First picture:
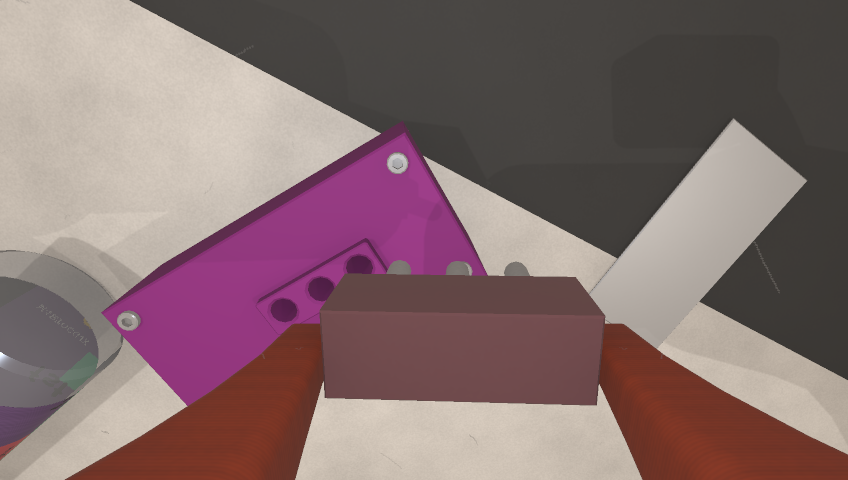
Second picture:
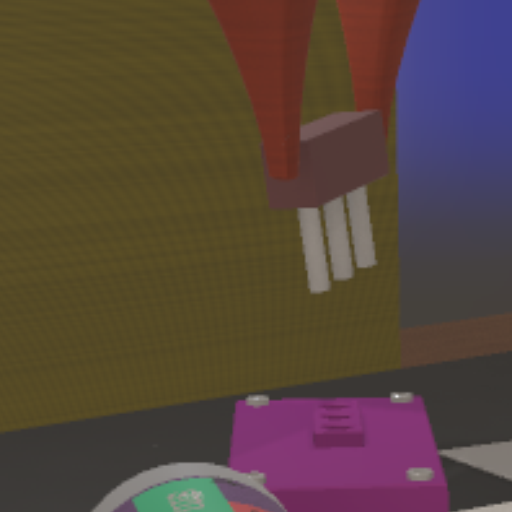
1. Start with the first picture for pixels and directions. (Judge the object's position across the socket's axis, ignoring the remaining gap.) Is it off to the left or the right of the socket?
right
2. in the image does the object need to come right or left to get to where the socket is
left
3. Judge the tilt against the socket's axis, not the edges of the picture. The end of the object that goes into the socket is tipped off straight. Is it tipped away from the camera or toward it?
away
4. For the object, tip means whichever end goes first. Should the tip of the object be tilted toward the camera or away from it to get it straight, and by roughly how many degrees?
Toward the camera, 4°
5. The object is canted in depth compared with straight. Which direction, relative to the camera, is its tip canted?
Away from the camera
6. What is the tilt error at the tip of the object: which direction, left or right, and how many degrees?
Right, 7°
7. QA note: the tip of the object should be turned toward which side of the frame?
Left
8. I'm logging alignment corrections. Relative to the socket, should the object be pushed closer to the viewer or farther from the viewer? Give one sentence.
It should be pushed farther from the viewer.
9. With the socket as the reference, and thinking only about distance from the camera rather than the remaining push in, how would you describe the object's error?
Closer to the camera than the target
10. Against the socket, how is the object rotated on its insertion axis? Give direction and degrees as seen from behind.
Clockwise 30°
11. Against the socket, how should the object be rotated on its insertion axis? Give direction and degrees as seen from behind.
Anticlockwise 30°
